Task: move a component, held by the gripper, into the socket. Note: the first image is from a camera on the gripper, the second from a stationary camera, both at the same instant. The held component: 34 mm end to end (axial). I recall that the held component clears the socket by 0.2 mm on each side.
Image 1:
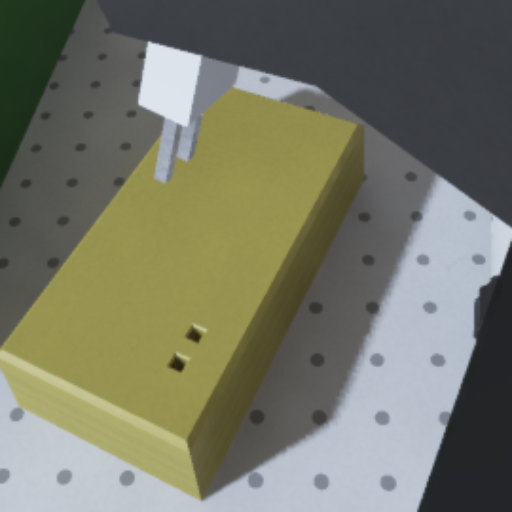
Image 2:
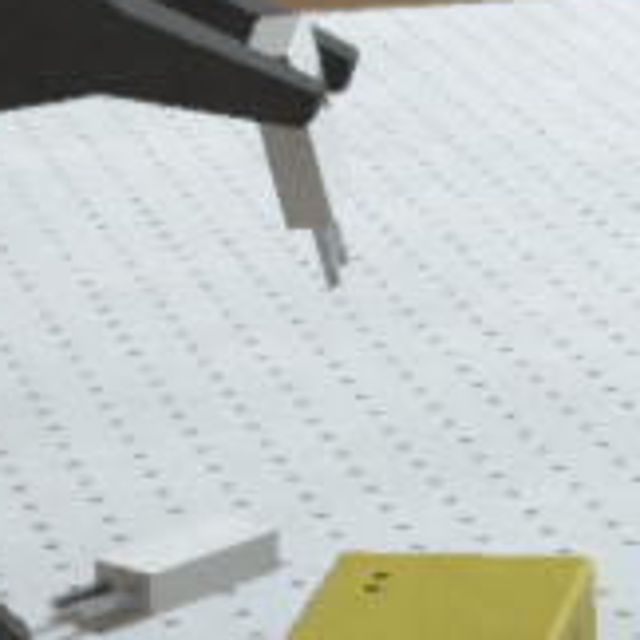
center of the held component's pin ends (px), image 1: (174, 166)
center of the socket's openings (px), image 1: (187, 347)
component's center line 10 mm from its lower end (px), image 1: (188, 95)
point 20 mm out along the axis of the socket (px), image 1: (170, 266)
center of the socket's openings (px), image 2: (375, 582)
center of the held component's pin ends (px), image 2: (338, 273)
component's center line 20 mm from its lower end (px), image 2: (300, 136)
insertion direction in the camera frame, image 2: [-0.02, 0.98, 0.21]
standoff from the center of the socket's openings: 41 mm
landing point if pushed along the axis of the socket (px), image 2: (347, 582)
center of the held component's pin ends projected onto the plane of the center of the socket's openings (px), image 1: (209, 354)
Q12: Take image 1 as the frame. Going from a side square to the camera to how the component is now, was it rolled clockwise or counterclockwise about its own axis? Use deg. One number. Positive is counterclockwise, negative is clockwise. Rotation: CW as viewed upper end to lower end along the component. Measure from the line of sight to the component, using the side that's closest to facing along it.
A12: -24
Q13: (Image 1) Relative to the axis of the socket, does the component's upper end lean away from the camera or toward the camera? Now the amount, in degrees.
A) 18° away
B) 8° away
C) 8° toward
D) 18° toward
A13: B
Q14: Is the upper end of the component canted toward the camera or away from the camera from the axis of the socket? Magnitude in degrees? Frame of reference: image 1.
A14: 8° away
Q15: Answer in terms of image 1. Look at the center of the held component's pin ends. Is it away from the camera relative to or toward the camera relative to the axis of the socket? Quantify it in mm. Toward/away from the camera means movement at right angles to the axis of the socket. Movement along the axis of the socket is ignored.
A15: 2 mm toward
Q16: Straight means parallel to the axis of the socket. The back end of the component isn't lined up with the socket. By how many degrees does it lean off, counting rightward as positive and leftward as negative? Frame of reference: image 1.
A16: +17°
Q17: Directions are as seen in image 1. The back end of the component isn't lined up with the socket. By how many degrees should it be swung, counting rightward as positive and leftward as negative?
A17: -17°
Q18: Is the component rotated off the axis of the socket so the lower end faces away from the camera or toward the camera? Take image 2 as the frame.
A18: away
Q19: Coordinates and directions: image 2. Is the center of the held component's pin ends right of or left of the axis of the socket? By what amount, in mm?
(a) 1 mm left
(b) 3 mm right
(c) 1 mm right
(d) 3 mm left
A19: d
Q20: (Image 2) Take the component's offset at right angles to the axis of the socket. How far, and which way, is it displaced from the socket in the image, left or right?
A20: 3 mm left
